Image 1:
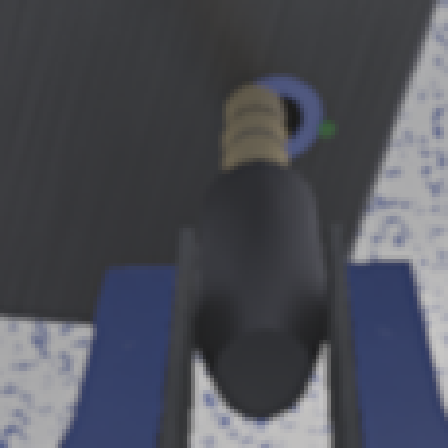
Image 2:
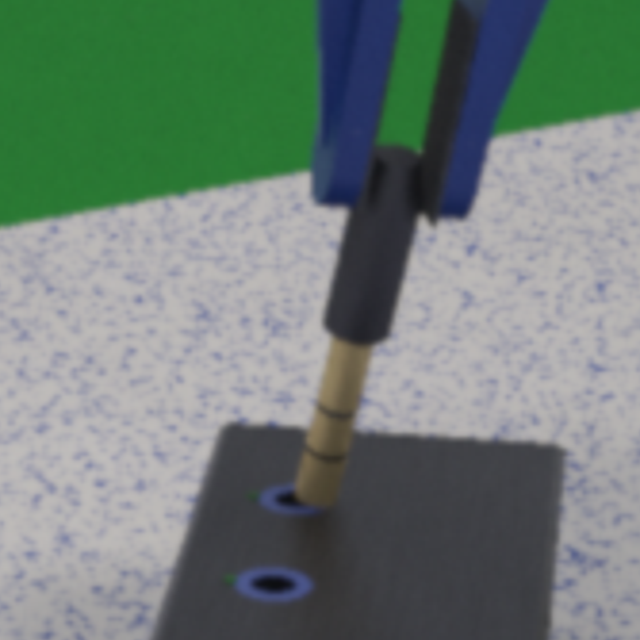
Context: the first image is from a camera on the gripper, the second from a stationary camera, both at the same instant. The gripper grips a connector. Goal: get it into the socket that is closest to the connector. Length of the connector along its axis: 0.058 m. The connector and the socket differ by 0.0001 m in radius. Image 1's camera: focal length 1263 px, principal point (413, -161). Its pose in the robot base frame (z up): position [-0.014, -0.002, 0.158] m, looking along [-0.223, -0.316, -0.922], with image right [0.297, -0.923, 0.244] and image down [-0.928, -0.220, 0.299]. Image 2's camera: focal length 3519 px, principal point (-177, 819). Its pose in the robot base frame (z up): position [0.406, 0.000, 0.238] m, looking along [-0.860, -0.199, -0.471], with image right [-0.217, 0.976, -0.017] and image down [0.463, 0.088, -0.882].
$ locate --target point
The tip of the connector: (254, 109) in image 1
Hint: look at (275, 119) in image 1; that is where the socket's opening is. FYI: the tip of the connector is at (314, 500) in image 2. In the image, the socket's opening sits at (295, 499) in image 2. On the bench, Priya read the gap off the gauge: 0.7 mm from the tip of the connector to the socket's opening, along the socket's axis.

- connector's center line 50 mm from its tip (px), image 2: (385, 204)
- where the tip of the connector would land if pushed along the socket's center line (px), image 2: (314, 504)
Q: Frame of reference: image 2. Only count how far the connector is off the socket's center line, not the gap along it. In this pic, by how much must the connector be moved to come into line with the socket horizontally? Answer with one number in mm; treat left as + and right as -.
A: +2.8 mm
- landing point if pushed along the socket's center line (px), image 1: (253, 106)
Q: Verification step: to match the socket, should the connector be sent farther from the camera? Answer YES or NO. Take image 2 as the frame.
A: YES
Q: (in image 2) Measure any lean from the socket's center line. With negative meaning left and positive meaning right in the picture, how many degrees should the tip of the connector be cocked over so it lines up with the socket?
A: 9°
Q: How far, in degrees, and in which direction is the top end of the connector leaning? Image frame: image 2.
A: 9° to the right
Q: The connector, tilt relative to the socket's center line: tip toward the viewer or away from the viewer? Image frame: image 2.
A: away
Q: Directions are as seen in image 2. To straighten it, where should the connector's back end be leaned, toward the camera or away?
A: It should be leaned away from the camera.
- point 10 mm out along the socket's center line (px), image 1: (289, 167)
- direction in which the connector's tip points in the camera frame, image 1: [-0.13, -0.10, 0.99]
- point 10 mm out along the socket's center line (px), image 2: (298, 437)
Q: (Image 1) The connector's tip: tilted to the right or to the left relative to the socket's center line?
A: right
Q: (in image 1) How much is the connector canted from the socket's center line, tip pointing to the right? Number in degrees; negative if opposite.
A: 4
